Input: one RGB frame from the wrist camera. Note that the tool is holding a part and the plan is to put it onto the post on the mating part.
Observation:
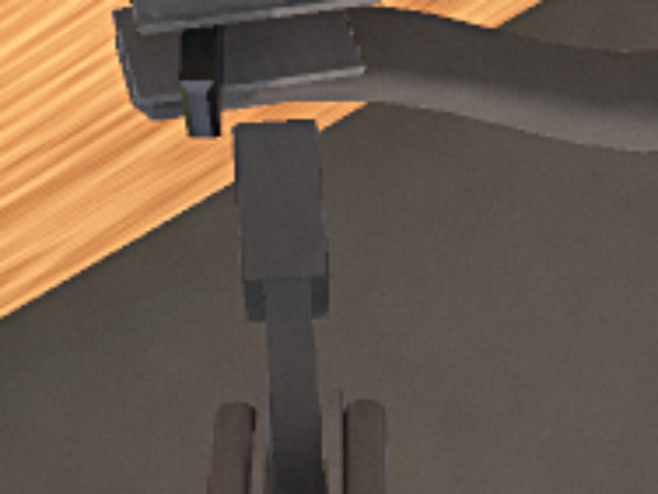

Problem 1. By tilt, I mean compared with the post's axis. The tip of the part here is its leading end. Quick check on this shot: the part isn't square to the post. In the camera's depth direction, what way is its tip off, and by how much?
Toward the camera, 12°
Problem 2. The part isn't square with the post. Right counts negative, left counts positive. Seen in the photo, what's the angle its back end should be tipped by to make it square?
5°
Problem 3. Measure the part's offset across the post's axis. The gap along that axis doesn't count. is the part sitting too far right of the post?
yes
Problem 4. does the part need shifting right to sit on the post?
no
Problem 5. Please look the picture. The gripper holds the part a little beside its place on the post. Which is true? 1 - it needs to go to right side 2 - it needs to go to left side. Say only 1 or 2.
2
